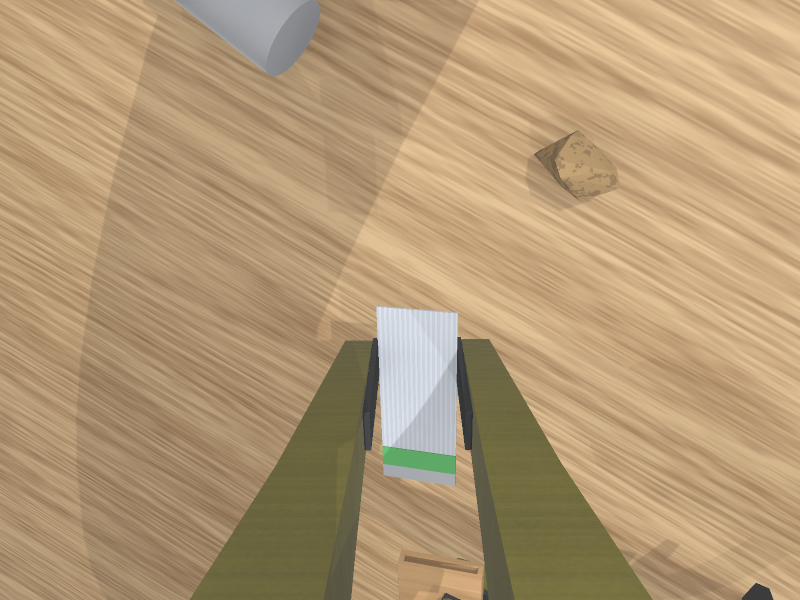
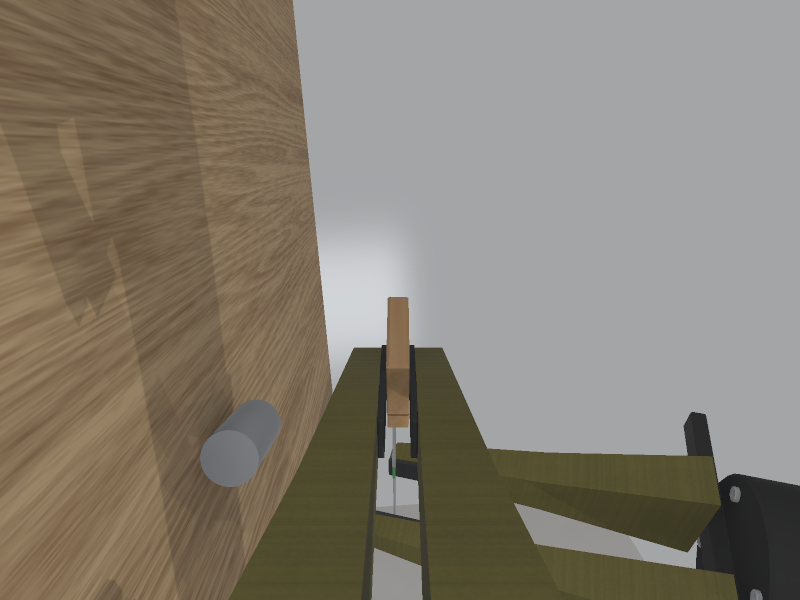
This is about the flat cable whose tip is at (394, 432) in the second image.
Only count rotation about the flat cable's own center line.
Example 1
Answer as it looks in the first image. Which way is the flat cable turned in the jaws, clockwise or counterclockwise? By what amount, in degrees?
clockwise, 13.4°
